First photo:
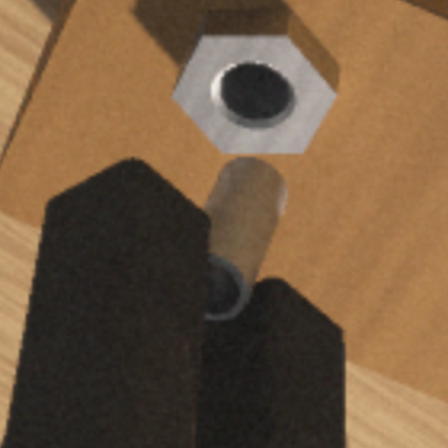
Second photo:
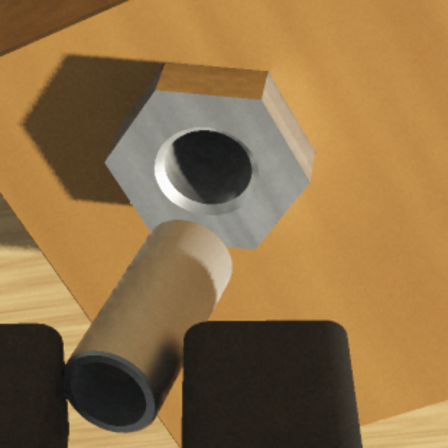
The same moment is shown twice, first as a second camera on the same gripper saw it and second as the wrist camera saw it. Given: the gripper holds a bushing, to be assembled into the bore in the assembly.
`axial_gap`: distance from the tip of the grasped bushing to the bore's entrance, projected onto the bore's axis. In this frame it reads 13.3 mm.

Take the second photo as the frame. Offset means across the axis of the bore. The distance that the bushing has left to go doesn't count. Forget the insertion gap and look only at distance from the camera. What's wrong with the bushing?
Too close to the camera.
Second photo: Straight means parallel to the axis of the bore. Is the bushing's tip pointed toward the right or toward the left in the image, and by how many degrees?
Toward the right, 11°
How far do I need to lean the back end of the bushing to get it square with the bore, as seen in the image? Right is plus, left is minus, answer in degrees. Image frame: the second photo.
11°
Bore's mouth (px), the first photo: [253, 95]
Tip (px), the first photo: [252, 188]
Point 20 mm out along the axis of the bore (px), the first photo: [224, 244]
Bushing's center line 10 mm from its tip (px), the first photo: [224, 254]
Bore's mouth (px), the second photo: [206, 172]
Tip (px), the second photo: [188, 258]
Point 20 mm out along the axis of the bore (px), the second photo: [162, 336]
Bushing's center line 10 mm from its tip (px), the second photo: [135, 347]
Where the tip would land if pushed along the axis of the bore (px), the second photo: [215, 156]
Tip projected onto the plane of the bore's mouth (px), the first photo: [269, 94]
